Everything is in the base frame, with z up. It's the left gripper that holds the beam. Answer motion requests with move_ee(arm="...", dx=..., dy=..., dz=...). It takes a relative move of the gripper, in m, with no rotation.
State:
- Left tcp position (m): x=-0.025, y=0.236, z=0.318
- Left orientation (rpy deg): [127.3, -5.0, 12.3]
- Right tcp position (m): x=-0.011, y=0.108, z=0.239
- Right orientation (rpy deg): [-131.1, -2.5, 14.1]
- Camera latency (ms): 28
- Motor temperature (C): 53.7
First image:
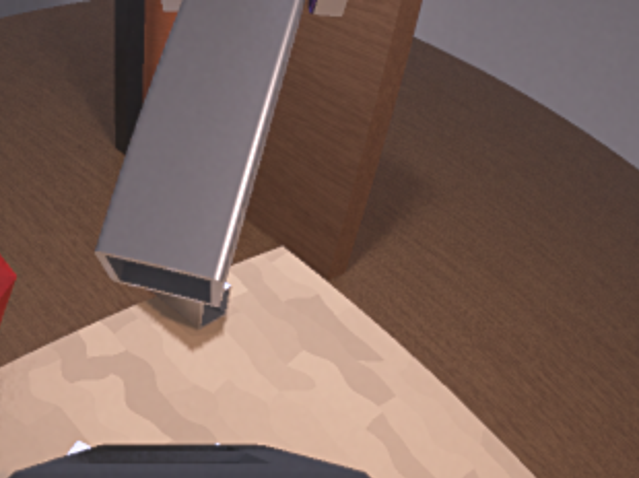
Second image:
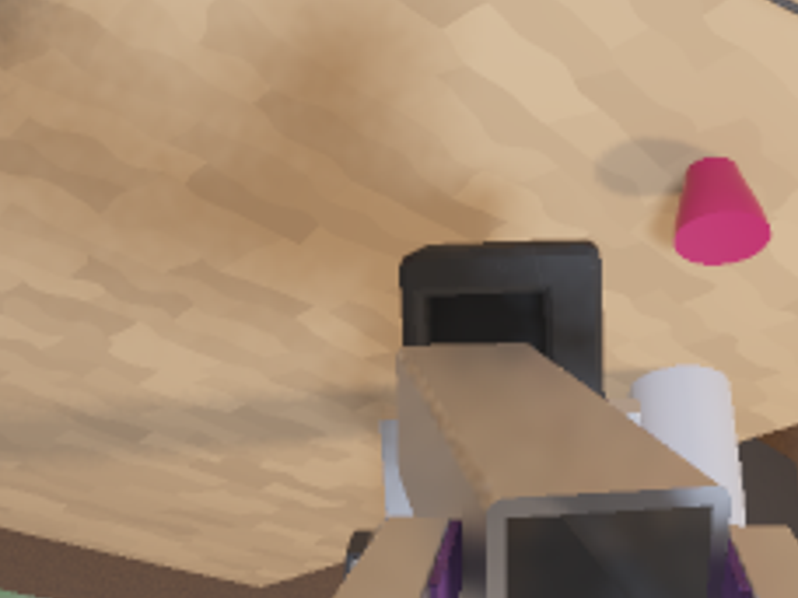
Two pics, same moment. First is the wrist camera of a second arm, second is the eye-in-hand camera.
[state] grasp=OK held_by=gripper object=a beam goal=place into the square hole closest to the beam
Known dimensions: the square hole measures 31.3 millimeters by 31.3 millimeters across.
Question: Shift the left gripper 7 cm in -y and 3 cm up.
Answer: move_ee(arm="left", dx=0.000, dy=-0.070, dz=0.030)
